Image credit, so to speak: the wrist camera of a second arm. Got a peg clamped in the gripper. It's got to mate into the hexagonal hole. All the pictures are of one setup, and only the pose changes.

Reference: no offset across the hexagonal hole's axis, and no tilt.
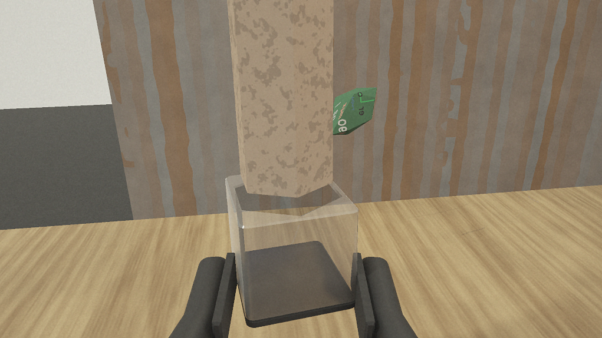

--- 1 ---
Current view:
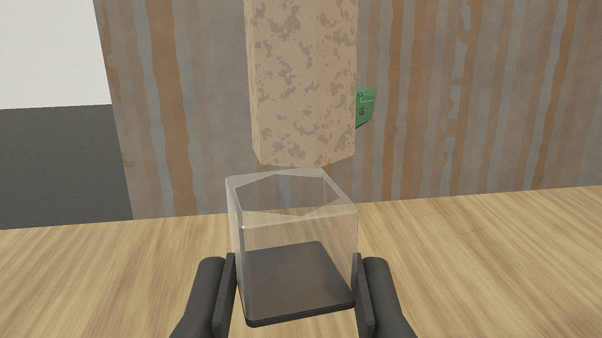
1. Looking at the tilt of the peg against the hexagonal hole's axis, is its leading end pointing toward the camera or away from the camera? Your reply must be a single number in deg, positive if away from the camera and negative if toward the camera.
0
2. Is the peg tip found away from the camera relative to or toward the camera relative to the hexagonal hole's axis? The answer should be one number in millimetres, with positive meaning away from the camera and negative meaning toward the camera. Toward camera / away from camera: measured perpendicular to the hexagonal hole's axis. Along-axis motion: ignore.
-6
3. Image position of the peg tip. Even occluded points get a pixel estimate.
(302, 151)

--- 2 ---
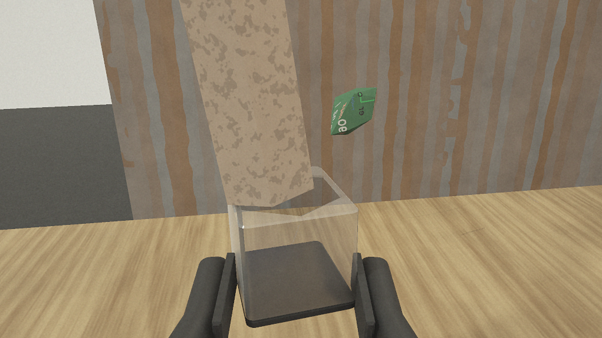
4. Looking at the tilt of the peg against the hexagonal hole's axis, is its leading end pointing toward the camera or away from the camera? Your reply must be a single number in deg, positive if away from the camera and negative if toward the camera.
-1
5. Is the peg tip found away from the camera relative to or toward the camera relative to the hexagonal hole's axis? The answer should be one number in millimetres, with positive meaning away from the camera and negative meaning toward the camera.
-1
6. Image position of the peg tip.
(269, 187)

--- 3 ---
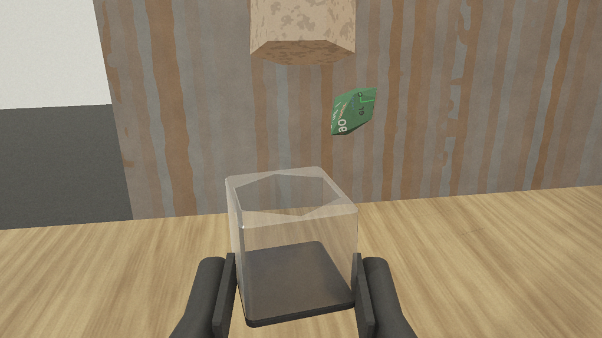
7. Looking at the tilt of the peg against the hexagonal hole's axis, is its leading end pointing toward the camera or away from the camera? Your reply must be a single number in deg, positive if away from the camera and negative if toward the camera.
-20
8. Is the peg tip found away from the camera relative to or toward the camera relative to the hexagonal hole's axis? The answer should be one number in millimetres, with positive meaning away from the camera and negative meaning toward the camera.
1
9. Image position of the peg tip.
(301, 53)

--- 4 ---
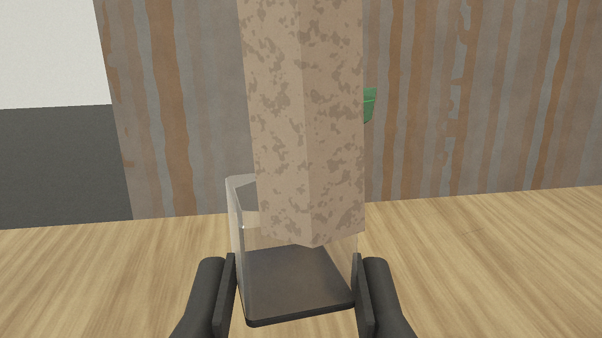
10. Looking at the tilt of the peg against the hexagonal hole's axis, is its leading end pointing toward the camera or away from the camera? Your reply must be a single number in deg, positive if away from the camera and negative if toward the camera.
0
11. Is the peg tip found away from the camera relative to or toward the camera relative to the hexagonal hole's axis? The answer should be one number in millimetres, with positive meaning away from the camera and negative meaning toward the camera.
-16
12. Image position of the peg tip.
(313, 219)
